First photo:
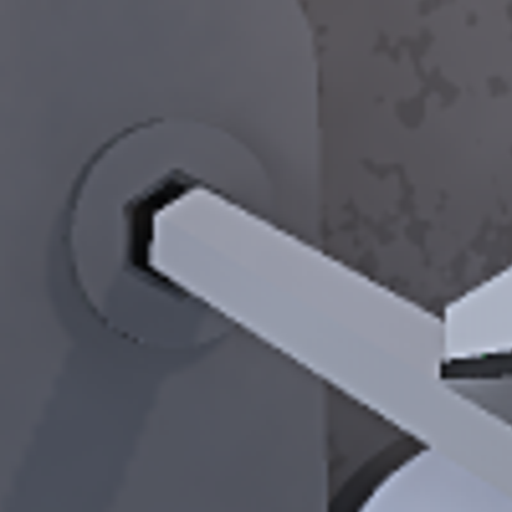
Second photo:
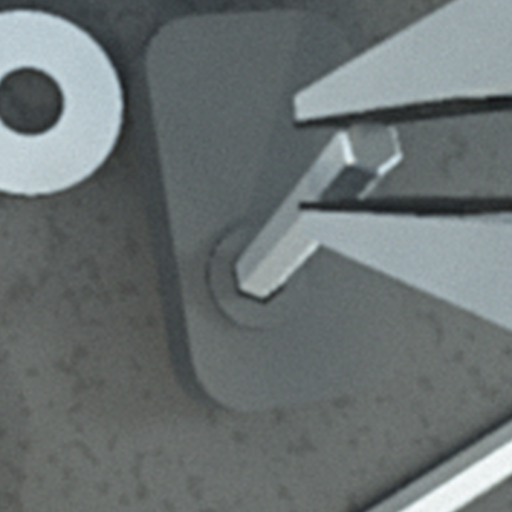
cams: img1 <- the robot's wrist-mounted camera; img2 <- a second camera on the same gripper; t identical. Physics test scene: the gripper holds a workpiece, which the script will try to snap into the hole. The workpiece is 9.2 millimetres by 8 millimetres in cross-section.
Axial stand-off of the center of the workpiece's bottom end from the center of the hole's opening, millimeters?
1 mm
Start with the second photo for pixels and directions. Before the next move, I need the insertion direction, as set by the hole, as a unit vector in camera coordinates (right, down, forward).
[-0.26, 0.20, 0.94]
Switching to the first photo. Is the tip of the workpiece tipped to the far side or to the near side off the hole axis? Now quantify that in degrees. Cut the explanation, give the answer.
5° to the near side
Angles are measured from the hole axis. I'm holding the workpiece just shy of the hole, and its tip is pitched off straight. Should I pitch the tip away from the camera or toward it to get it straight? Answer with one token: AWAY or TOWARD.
AWAY
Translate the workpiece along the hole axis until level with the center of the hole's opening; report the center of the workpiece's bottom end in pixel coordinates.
(186, 235)
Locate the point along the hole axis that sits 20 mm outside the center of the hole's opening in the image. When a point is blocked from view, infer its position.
(278, 248)
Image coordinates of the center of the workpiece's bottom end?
(191, 236)
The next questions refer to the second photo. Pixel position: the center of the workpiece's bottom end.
(256, 275)
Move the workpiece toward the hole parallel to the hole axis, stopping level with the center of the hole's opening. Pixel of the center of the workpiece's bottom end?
(255, 276)
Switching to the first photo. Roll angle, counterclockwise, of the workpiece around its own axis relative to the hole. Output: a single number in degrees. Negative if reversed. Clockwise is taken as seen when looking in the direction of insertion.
-3
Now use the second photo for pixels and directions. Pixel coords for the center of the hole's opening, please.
(258, 276)
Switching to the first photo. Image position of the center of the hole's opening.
(178, 234)
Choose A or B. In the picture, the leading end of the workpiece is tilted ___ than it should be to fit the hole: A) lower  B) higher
B
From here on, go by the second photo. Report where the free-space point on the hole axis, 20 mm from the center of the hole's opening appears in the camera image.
(299, 265)
